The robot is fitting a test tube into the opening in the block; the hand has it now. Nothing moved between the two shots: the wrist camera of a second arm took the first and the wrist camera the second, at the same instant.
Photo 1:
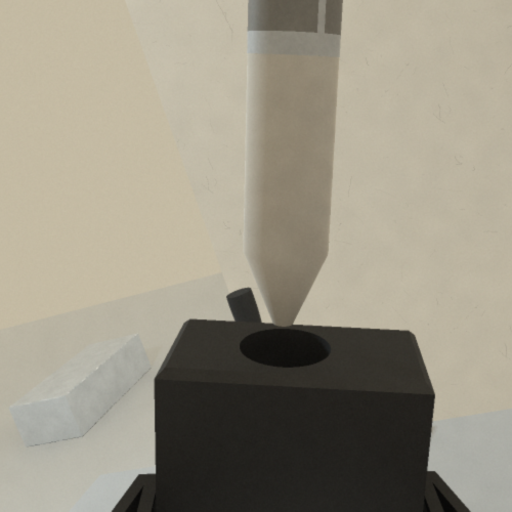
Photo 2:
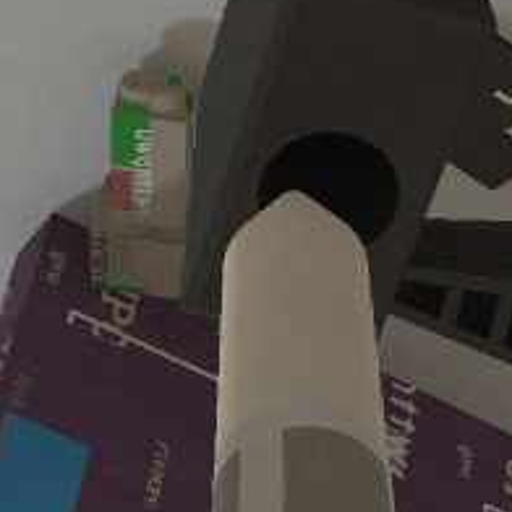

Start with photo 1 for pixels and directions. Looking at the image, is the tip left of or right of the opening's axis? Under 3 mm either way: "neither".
neither
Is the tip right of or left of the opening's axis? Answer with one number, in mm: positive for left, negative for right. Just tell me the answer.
0.6
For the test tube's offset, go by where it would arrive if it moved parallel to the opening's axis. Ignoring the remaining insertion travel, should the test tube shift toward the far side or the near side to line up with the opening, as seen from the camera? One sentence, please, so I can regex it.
It should shift toward the near side.
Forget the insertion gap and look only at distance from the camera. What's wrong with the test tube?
Too far from the camera.
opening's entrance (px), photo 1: (285, 346)
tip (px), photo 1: (282, 322)
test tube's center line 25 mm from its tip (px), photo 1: (288, 181)
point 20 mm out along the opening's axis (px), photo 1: (289, 233)
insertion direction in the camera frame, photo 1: [-0.04, 0.97, 0.26]
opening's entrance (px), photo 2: (328, 195)
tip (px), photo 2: (293, 205)
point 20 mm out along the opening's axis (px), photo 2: (335, 295)
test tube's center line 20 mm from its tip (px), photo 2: (296, 307)
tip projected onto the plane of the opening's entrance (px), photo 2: (293, 192)
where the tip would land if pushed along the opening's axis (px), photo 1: (282, 337)
